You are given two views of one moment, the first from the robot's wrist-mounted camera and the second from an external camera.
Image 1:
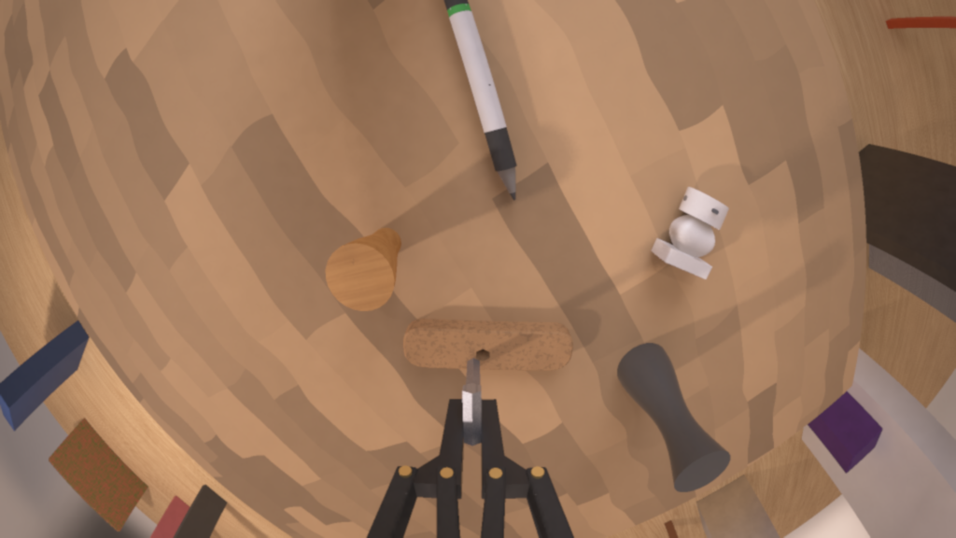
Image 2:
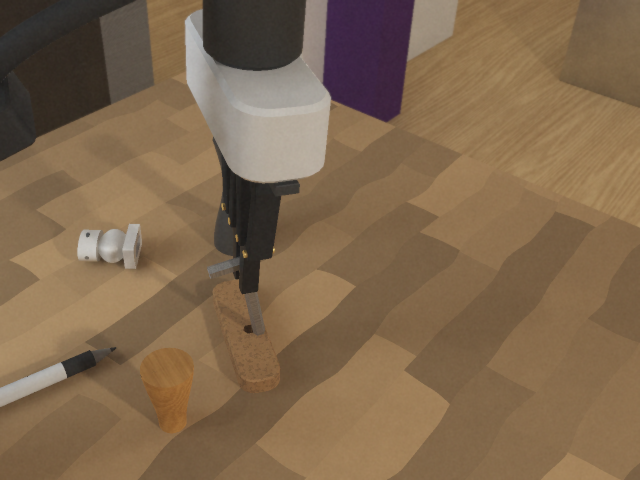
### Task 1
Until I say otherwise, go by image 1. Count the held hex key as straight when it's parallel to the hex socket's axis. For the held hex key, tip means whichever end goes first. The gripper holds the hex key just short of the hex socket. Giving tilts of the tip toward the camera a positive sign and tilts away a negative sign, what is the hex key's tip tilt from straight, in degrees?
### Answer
-9°
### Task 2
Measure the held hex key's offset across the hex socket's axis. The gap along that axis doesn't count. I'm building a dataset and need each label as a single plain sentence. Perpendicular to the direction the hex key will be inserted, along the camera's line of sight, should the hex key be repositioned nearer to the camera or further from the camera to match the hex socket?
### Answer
It should be repositioned nearer to the camera.
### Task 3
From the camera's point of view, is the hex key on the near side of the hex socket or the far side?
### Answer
The far side.
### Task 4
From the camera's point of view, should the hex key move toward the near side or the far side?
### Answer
Toward the near side.
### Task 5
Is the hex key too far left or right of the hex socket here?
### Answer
left
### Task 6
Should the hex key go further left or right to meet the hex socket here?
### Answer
right
